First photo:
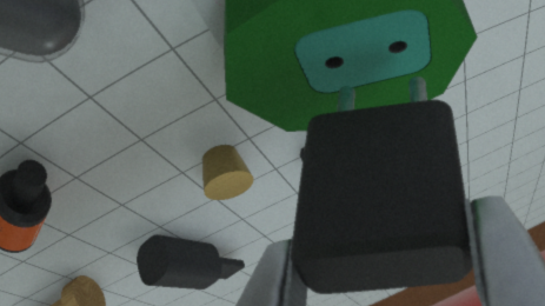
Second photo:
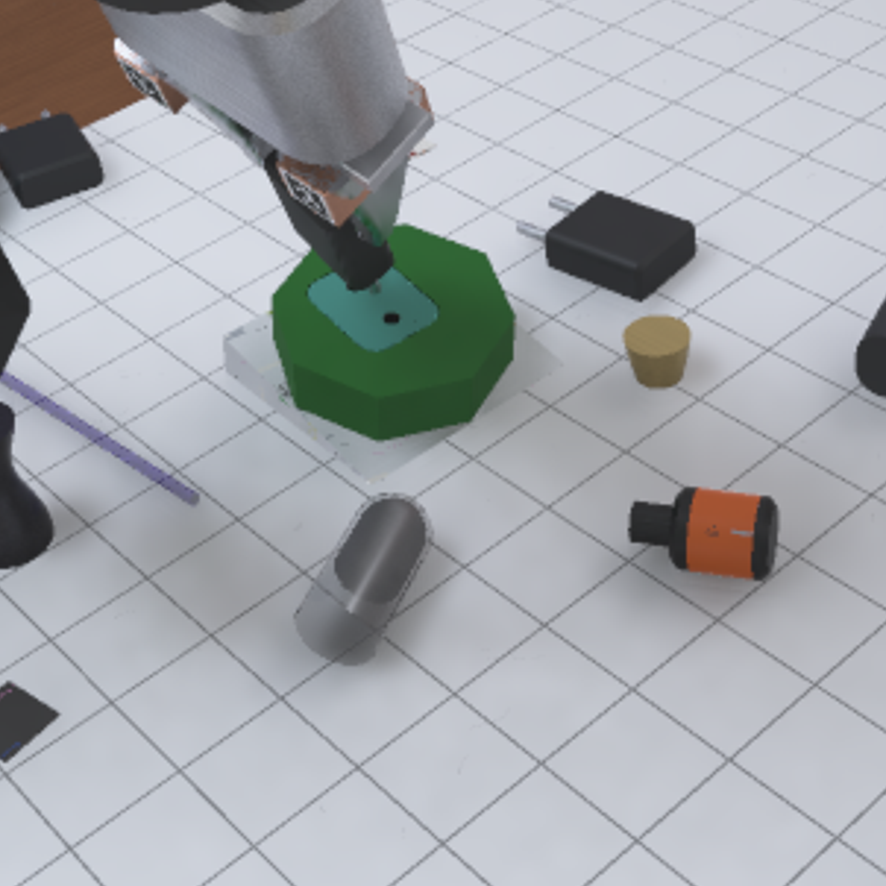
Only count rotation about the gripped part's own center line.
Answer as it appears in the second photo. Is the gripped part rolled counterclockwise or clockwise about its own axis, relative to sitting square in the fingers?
Clockwise
